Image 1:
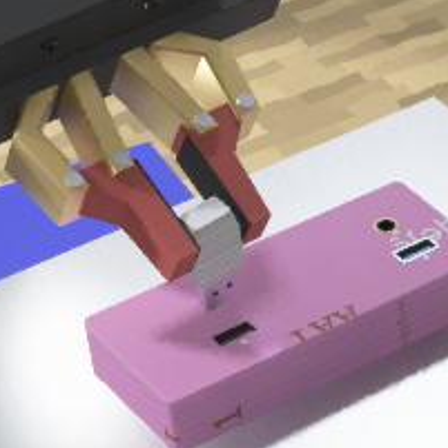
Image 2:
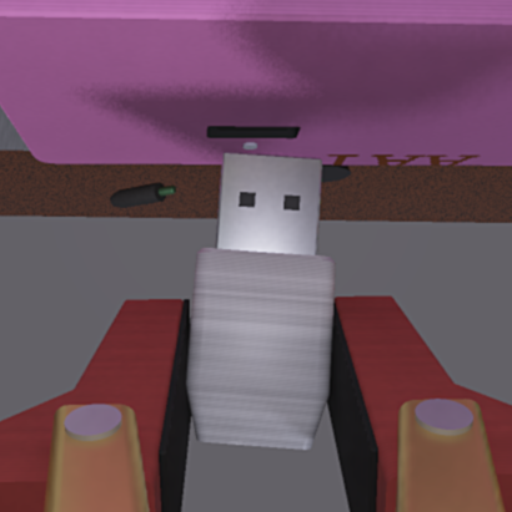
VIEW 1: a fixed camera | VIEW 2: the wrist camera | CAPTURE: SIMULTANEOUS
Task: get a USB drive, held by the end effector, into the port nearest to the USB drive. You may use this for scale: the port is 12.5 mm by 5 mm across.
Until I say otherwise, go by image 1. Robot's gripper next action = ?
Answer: Swing the USB drive's rear end 6 degrees away from the camera, pivoting on its leading end. Twist it 4 degrees clockwise, as seen from its rear end. Shift the USB drive 3 mm right and 8 mm towards the camera. Then guide it straight in.

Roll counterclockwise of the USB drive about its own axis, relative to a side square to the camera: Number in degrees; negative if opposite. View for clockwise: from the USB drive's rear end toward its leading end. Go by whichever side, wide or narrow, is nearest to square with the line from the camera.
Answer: 31
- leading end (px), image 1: [220, 299]
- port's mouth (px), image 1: [234, 333]
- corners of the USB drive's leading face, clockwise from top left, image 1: [198, 305], [231, 285], [241, 293], [208, 313]
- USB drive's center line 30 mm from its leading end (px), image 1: [206, 221]
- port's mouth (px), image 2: [253, 132]
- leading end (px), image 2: [271, 158]
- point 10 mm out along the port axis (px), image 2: [254, 204]
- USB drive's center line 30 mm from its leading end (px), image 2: [255, 411]
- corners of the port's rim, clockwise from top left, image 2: [207, 125], [301, 126], [296, 138], [206, 138]
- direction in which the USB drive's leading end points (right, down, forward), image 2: [0.07, -0.98, 0.19]
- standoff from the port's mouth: 6 mm
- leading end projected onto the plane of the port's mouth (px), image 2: [270, 110]
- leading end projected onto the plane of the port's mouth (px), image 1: [222, 316]

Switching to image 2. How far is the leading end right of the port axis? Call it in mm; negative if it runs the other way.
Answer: 2
